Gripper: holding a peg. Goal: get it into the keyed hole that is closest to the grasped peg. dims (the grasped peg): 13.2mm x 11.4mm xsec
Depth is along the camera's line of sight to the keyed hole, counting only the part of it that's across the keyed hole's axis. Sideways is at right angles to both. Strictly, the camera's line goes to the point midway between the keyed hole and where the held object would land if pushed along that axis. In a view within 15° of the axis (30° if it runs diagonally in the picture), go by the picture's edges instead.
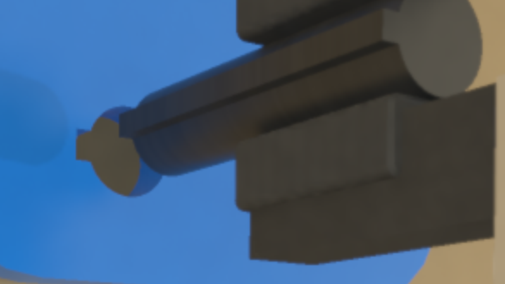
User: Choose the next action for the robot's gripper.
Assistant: It's lined up and straight, so push it straight in.
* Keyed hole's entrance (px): (128, 151)
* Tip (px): (168, 133)
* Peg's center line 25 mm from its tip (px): (279, 94)
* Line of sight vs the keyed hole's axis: 31 degrees
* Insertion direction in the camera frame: [-0.57, -0.02, 0.82]
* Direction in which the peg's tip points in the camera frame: [-0.56, -0.03, 0.83]
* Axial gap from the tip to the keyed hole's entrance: 11.6 mm
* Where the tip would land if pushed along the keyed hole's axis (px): (125, 148)
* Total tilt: 0 degrees
